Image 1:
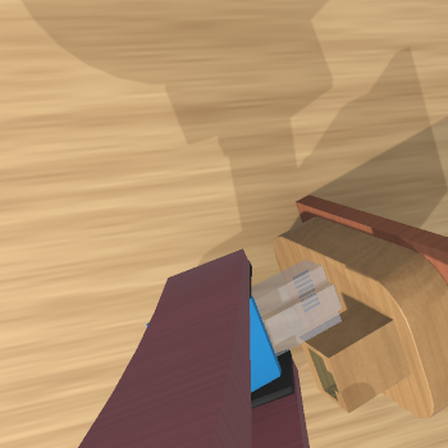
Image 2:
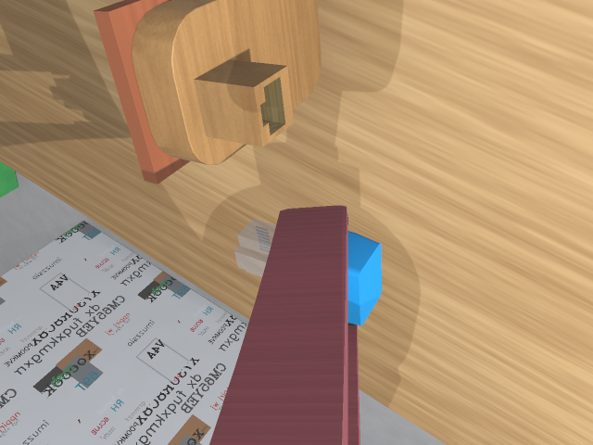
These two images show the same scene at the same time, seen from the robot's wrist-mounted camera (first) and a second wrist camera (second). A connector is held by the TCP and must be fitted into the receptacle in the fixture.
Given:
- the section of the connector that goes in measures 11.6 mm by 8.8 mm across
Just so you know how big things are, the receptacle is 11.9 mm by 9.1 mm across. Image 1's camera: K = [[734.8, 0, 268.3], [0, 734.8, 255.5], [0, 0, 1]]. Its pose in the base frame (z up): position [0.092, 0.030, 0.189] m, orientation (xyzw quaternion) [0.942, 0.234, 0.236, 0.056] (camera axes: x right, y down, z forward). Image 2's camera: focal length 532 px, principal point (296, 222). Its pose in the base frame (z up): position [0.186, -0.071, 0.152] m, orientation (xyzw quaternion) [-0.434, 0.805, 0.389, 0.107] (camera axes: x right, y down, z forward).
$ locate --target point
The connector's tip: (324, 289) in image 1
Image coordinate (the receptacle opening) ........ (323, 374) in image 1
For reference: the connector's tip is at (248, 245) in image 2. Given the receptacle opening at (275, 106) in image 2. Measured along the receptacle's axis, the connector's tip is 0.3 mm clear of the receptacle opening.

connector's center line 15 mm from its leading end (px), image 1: (255, 326)
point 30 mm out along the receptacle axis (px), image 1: (205, 444)
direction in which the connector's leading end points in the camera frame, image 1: [0.85, -0.43, 0.30]
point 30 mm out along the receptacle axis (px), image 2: (395, 124)
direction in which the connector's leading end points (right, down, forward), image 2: [-0.86, -0.25, 0.45]
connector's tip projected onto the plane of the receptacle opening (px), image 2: (247, 244)
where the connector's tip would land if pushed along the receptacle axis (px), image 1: (325, 288)
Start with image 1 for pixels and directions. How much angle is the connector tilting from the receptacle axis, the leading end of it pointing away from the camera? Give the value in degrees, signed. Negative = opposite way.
1
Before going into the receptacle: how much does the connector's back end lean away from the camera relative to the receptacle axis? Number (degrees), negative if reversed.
-1
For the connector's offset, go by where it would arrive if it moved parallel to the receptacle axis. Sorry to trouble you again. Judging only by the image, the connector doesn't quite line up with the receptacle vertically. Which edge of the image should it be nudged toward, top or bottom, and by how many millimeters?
Bottom, 14.7 mm
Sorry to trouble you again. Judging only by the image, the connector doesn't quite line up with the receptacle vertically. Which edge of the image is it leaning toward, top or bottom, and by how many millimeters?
Top, 14.7 mm
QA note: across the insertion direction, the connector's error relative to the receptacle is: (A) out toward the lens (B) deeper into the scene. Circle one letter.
A
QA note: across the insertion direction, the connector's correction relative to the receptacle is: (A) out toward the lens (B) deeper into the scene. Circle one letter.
B
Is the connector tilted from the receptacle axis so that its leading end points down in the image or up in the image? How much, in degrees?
down, 1°
